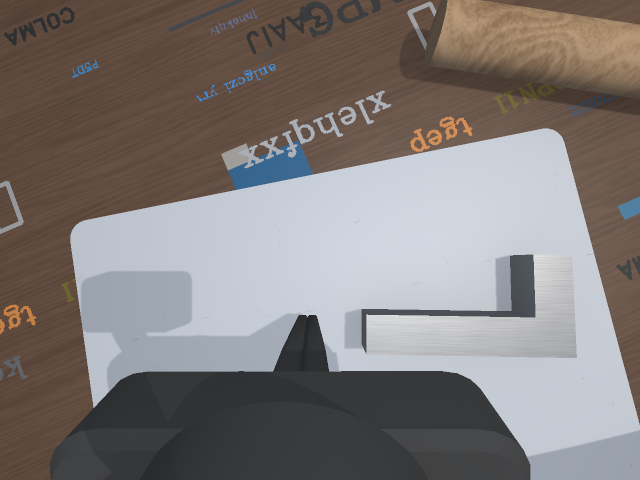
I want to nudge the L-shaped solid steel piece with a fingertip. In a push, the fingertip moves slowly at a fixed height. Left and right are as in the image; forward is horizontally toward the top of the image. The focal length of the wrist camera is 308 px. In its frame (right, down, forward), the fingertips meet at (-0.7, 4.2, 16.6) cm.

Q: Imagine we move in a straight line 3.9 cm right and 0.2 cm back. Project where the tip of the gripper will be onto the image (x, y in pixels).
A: (379, 322)

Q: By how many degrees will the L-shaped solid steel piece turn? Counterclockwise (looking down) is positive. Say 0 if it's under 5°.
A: 0
